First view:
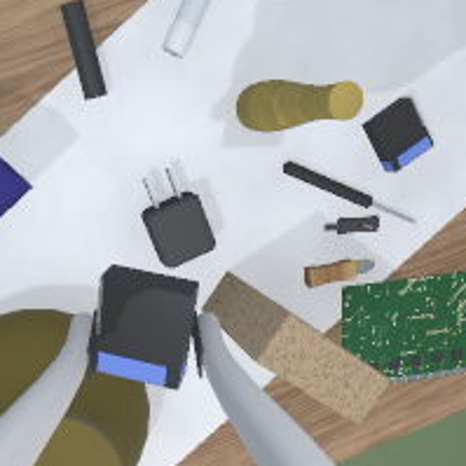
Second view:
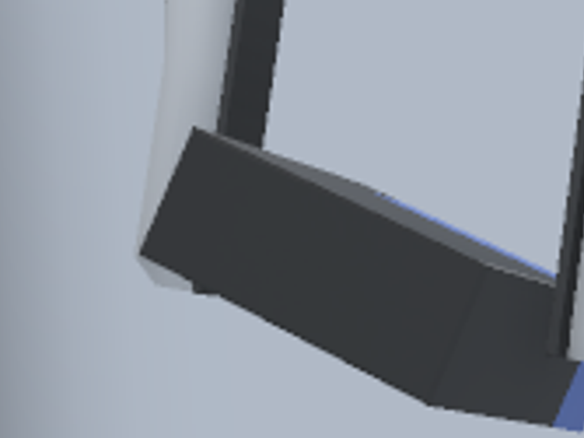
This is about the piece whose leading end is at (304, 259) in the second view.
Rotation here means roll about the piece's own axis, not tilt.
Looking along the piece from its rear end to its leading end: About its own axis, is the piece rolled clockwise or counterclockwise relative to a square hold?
counterclockwise

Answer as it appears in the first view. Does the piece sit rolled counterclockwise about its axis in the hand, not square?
no

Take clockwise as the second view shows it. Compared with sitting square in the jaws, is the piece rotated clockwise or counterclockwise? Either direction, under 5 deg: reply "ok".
clockwise

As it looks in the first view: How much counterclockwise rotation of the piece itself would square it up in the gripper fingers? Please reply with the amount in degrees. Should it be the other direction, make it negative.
15
